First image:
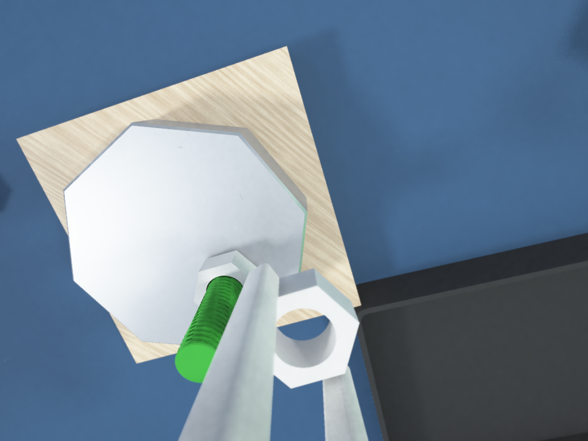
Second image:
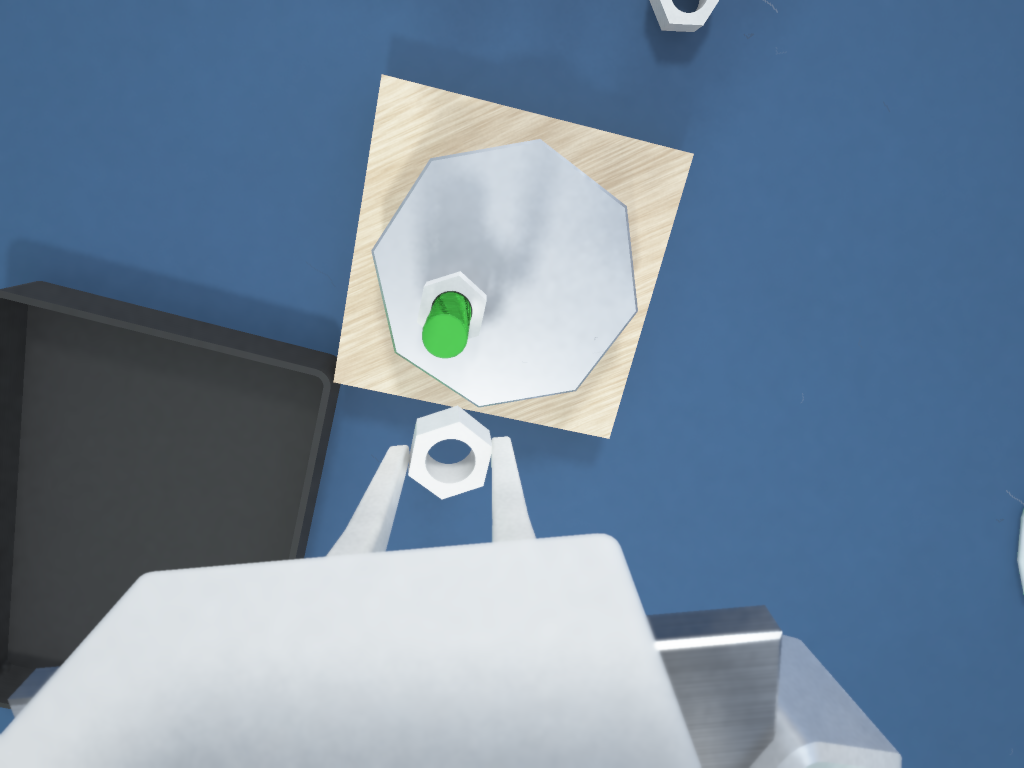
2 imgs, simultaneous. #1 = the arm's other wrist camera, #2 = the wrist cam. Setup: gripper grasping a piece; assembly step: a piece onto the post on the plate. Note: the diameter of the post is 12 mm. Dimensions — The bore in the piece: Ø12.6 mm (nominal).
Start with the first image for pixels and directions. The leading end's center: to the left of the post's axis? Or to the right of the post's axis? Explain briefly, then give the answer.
Leading end at [302, 314], post at [198, 364]
Gap along the axis ≈ 1.4 mm
Pushed straight on, it lands at [302, 311]
Its miss has a component of 90.2 px to the right
Scale that way ≈ 4.35 px/mm
Offset = 90.2 / 4.35 = 20.7 mm
Final answer: right

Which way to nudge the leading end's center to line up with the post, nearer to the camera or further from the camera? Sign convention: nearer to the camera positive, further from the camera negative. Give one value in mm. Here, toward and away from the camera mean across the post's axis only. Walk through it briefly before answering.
The first image: leading end at [302, 314], post at [198, 364]
The second image: leading end at [449, 442], post at [444, 336]
Let g be the gap along the axis, d the offset away from the first image's camera, and s the offset to the right in the first image
s ≈ 20.7 mm
In the first image it looks -15.8 mm out along the axis: 0.67 g + 0.73 d - 0.12 s = -15.8
In the second image it looks 8.7 mm across the axis (right is positive): -0.9 d - 0.43 s = 8.7
Solving: g = 1.4 mm, d = -19.6 mm
Final answer: -19.6

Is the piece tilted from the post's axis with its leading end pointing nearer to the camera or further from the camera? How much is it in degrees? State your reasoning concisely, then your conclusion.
If it were straight, the piece would be seen about 33° from end-on
It's seen about 26° from end-on
Its rear end leans 33 - 26 = 7° nearer to the camera, so its leading end points further from the camera
Final answer: further, 7°
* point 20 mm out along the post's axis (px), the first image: [170, 438]
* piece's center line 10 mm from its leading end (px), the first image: [303, 338]
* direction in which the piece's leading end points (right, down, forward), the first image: [-0.01, -0.21, 0.98]
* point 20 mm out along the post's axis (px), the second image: [438, 357]
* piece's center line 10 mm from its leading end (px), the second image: [450, 461]
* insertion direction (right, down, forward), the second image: [-0.03, -0.30, 0.95]
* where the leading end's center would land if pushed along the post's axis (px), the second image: [449, 440]

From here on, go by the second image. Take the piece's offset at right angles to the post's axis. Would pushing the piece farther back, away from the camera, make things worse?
Yes

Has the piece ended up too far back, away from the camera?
Yes
